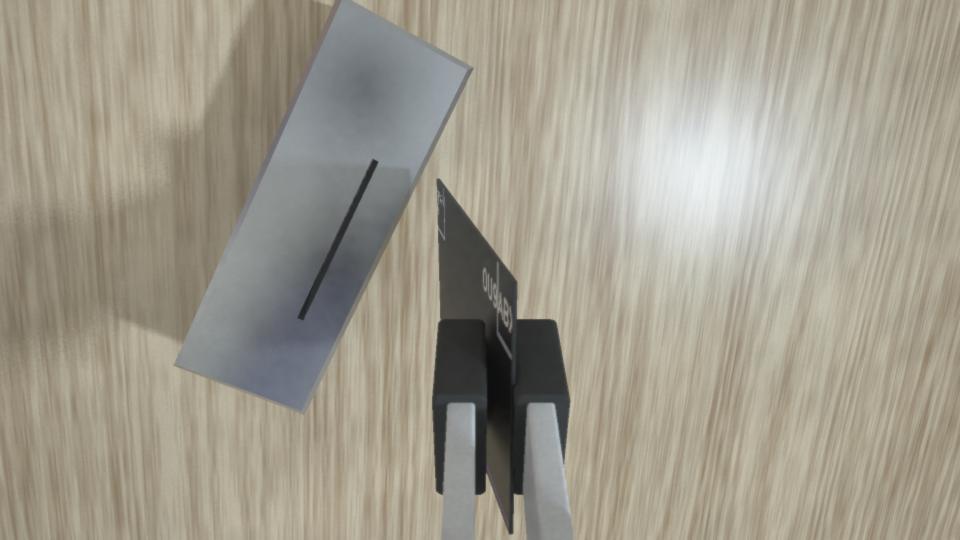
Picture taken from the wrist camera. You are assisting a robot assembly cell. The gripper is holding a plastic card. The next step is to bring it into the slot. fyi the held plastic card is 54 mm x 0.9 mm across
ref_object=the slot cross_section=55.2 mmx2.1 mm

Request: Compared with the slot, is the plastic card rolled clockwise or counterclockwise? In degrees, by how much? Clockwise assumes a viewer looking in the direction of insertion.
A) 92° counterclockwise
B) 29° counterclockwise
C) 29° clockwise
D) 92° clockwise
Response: B

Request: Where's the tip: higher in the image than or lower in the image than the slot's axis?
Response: Lower

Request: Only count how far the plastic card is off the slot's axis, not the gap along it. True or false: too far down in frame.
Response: True

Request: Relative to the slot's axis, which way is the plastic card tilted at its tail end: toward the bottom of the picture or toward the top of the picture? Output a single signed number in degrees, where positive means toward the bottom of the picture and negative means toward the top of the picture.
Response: 5

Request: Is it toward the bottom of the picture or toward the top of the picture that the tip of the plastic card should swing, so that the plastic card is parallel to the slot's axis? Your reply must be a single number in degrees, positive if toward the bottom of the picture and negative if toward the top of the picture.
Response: 5

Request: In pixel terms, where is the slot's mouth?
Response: (337, 241)

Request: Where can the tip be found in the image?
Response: (440, 266)

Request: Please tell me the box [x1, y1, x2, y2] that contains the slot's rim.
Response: [297, 159, 378, 319]

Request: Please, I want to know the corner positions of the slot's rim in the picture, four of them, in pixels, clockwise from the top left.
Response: (372, 159), (378, 162), (303, 319), (297, 317)

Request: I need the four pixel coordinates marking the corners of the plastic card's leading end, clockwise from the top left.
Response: (436, 183), (439, 183), (443, 343), (440, 343)

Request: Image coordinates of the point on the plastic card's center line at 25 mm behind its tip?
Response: (454, 297)

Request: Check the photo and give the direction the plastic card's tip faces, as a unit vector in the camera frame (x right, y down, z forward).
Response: [-0.20, -0.34, 0.92]

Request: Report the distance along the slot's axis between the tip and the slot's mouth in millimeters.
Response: Hard to tell from nearly end-on: about 0 to 14 mm. A side view would help.

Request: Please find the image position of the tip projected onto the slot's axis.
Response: (335, 248)

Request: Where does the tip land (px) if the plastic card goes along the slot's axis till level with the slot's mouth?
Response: (437, 258)

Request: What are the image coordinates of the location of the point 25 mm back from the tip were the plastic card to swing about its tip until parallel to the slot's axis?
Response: (449, 290)
